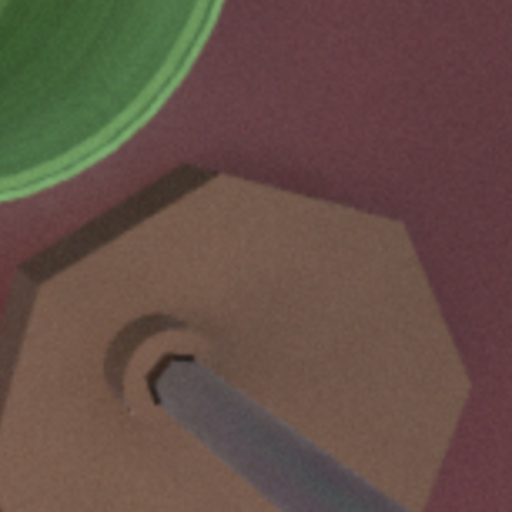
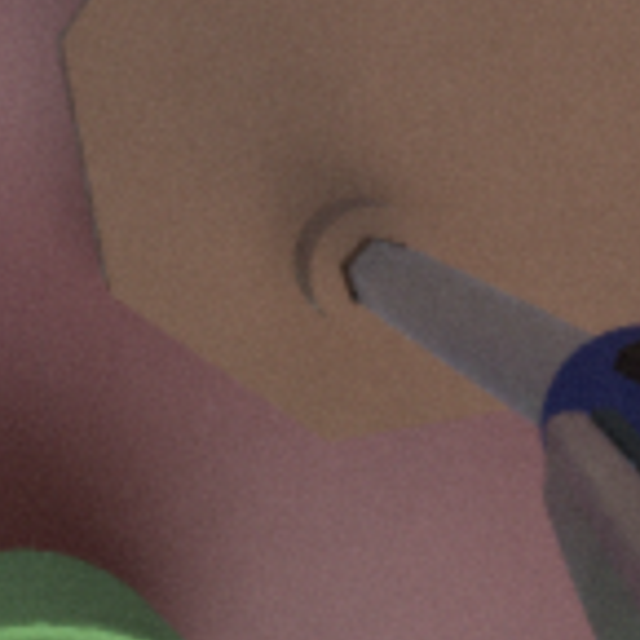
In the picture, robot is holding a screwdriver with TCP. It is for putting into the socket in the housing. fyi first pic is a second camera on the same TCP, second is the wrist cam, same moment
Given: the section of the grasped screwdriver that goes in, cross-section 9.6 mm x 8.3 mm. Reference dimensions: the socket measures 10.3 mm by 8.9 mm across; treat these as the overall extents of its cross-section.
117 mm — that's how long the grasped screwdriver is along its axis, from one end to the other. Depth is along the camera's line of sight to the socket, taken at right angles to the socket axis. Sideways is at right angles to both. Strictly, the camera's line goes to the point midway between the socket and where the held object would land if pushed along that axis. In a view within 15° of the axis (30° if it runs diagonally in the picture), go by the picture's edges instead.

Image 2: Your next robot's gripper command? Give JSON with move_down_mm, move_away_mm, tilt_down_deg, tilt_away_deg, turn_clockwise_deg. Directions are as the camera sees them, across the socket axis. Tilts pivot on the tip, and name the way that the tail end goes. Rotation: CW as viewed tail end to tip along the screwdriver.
{"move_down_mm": 0.2, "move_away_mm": 0.1, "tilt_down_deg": 0, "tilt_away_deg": 0, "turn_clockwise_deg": 0}
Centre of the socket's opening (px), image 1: (173, 379)
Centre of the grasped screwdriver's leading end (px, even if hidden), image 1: (181, 385)
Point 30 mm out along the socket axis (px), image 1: (250, 441)
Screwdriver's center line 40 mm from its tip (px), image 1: (293, 474)
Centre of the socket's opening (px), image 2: (378, 273)
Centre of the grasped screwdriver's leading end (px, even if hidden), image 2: (384, 275)
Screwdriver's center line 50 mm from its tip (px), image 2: (524, 356)
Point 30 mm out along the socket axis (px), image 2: (450, 315)
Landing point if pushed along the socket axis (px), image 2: (378, 271)
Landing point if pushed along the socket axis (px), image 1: (174, 380)
